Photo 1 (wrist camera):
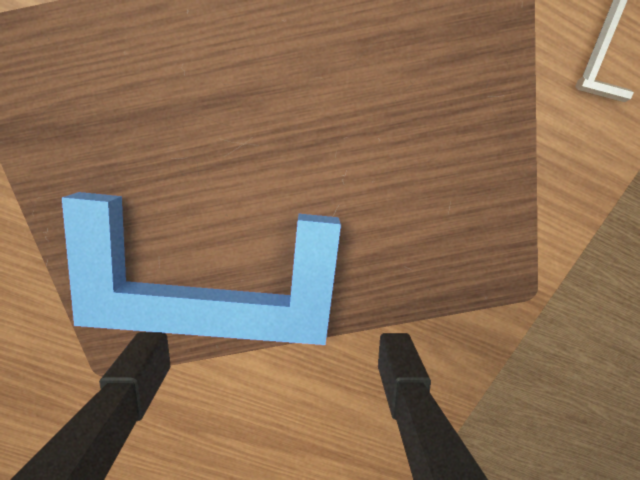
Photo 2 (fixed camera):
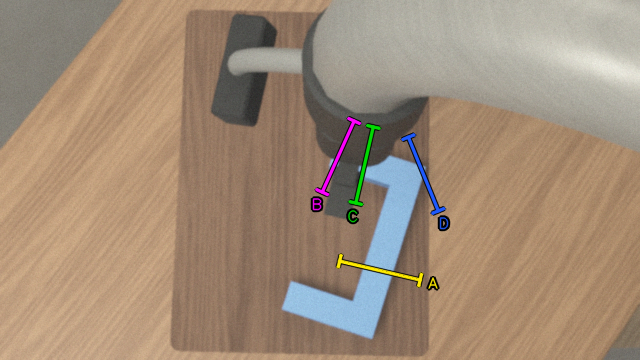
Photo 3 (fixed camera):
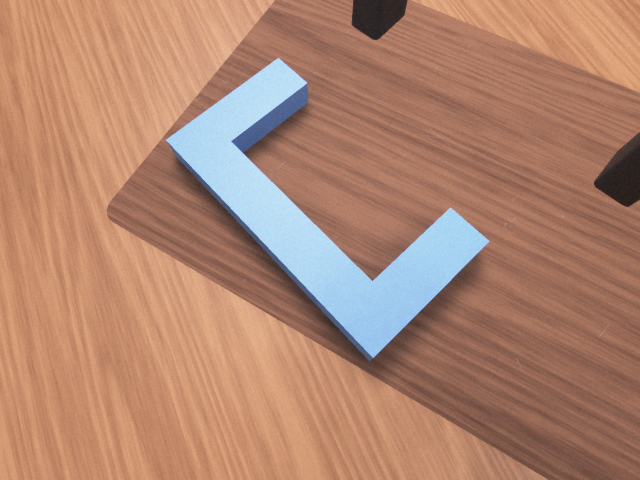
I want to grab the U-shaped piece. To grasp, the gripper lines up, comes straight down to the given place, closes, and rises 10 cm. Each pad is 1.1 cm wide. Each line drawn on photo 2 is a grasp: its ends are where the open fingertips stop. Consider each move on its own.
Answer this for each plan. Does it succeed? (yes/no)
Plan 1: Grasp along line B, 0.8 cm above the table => yes
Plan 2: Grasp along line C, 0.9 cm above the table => yes
